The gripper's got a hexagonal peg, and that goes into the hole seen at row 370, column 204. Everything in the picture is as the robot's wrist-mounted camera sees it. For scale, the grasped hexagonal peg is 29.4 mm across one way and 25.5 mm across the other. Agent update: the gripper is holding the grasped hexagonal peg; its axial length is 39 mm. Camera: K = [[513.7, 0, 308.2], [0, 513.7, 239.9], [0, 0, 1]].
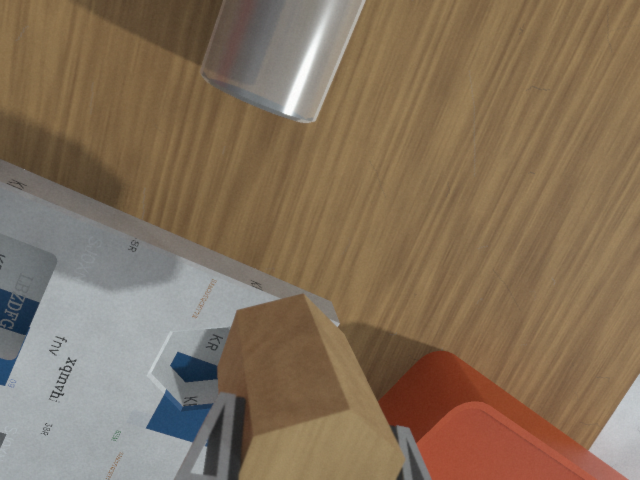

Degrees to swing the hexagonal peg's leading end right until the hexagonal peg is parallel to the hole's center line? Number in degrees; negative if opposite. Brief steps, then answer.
Leading end at [281, 350]
30 mm back along its center line: [306, 446]
If it were straight, that would be at [299, 451]
The difference has a component of 7.2 px right
At about 5.8 px/mm, that's 7.2 / 5.8 = 1.2 mm
Its rear end leans asin(1.2 / 30) = 2° that way, so its leading end points left
So: 2

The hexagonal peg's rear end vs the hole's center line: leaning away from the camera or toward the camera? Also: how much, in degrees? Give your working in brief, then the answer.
Leading end at [281, 350]
30 mm back along its center line: [306, 446]
If it were straight, that would be at [299, 451]
The difference has a component of 4.6 px toward the camera
At about 4.45 px/mm, that's 4.6 / 4.45 = 1.0 mm
Its rear end leans asin(1.0 / 30) = 2° that way, so its leading end points away from the camera
So: Toward, 2°

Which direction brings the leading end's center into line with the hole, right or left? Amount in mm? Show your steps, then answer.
Leading end at [281, 350], hole at [204, 370]
Gap along the axis ≈ 27.8 mm
Pushed straight in, it lands at [271, 291]
Its miss has a component of 70.1 px right
Scale that way ≈ 3.6 px/mm
Offset = 70.1 / 3.6 = 19.5 mm
So: Left, 19.5 mm

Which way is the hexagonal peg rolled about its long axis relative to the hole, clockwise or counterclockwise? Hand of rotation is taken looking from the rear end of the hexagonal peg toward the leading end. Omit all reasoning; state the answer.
Counterclockwise

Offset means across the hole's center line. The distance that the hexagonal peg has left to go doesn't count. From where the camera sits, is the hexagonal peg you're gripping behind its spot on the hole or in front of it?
In front

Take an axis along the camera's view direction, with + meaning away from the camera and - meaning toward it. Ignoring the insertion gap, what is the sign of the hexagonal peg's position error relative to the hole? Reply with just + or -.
-

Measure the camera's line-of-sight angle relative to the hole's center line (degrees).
37°

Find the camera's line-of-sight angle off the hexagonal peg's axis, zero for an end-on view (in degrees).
34°

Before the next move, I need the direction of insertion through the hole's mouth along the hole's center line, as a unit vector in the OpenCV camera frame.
[-0.15, -0.39, 0.91]
